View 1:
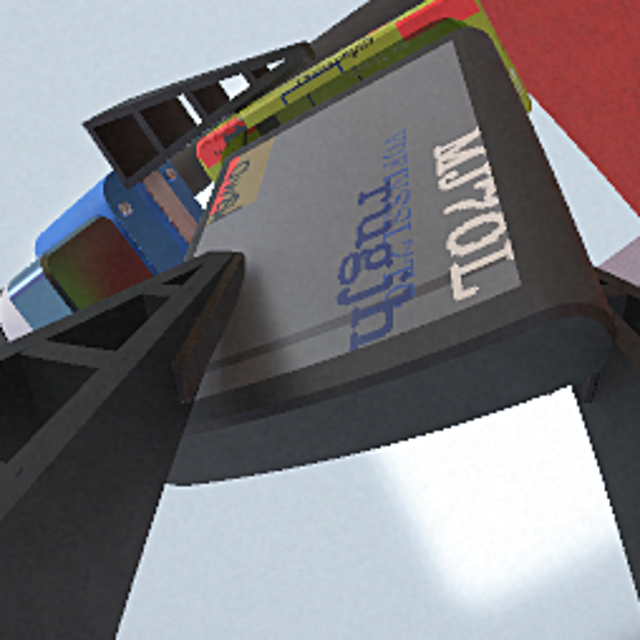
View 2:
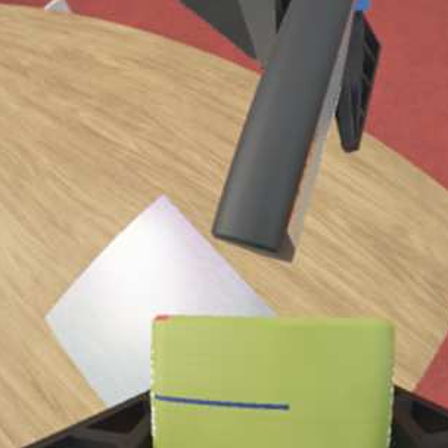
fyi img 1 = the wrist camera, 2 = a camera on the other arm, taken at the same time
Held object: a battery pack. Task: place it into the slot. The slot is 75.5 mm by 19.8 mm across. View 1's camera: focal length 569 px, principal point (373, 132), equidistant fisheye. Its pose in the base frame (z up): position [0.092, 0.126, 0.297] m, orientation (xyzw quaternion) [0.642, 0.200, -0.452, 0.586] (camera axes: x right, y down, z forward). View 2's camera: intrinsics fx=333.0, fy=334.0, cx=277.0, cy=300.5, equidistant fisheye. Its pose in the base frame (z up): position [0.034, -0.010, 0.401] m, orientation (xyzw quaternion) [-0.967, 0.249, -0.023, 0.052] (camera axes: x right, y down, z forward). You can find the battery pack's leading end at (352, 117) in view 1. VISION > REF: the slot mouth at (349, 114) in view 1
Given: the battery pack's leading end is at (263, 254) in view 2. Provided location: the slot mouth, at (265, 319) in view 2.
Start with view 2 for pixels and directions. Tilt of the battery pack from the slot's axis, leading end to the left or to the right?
left
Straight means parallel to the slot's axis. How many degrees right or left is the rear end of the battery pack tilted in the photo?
14° right.
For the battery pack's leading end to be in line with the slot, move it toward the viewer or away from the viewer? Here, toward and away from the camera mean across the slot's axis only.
toward
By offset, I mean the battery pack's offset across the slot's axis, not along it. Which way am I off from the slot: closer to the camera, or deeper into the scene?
Deeper into the scene.
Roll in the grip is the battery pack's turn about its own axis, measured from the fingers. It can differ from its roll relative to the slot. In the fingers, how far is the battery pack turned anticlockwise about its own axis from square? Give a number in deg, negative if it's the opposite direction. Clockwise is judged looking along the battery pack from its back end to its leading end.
31
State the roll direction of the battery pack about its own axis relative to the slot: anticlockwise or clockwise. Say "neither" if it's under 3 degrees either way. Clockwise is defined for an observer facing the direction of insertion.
neither
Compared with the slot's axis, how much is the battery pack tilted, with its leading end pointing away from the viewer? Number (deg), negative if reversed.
10
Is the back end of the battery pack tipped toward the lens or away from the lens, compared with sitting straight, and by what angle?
Toward the lens, 10°
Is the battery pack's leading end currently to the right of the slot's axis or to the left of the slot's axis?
left
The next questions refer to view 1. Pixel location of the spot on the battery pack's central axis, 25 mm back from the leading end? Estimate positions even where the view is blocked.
(346, 183)
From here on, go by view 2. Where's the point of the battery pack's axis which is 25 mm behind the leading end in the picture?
(287, 170)
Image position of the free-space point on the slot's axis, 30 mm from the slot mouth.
(268, 209)
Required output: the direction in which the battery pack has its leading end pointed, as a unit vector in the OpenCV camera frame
[-0.27, 0.96, 0.10]
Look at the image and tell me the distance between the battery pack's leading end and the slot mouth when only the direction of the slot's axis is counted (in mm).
18 mm
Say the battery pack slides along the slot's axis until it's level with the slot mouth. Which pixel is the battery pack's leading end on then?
(261, 319)
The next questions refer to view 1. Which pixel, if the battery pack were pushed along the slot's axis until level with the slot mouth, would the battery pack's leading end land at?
(356, 104)
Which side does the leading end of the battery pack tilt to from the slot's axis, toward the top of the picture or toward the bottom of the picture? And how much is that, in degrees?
up, 17 degrees
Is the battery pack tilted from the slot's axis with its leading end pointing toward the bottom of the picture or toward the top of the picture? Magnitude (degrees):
up, 17 degrees
